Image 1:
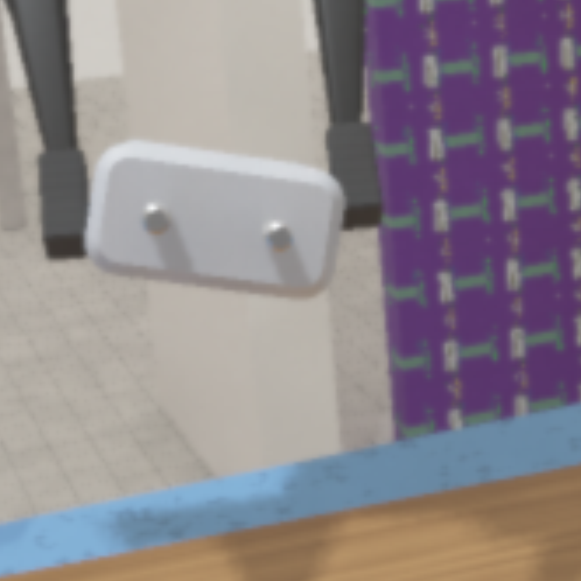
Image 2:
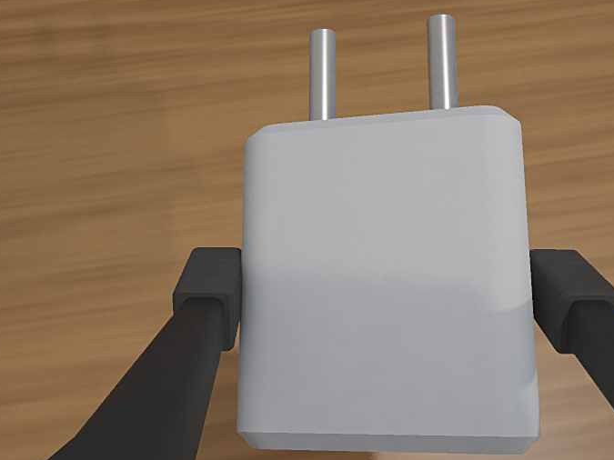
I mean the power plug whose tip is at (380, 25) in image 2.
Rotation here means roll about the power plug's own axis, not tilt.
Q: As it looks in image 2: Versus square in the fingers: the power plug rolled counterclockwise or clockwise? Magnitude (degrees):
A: 14.0° counterclockwise

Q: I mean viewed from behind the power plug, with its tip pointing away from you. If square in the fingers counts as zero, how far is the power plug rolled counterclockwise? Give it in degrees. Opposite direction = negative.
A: 14.0

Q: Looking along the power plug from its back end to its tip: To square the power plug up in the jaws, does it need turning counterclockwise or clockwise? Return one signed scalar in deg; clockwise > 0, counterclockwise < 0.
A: 14.0

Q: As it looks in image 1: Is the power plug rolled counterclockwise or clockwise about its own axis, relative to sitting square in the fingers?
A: clockwise
